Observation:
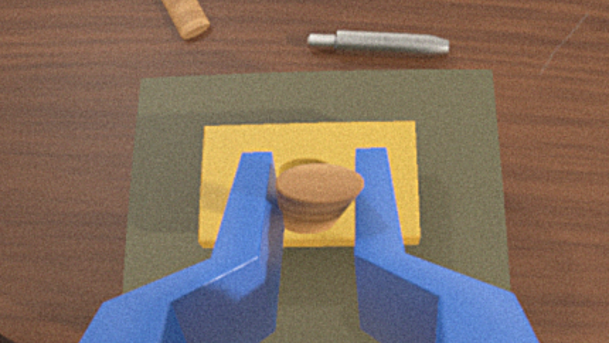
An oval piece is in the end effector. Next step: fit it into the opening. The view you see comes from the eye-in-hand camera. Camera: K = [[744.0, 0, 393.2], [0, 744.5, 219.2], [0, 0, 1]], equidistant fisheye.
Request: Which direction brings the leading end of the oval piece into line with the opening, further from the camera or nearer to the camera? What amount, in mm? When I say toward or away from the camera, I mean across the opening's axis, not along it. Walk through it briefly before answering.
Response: Bottom at (307, 221), opening at (304, 169)
Gap along the axis ≈ 5.2 mm
Pushed straight in, it lands at (309, 228)
Its miss has a component of 58.0 px nearer to the camera
Scale that way ≈ 4.07 px/mm
Offset = 58.0 / 4.07 = 14.3 mm
Final answer: further, 14.3 mm
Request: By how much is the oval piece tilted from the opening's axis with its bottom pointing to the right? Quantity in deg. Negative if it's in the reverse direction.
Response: -3
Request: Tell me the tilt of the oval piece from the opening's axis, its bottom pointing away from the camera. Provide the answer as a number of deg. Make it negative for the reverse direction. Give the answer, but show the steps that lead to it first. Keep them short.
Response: Bottom at (307, 221)
50 mm back along its center line: (315, 195)
If it were straight, that would be at (284, 130)
The difference has a component of 67.5 px nearer to the camera
At about 5.88 px/mm, that's 67.5 / 5.88 = 11.5 mm
Its upper end leans asin(11.5 / 50) = 13° that way, so its bottom points further from the camera
Final answer: 13
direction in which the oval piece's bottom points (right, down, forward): [-0.14, 0.08, 0.99]
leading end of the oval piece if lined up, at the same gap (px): (302, 161)
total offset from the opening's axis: 14.4 mm
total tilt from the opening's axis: 14°
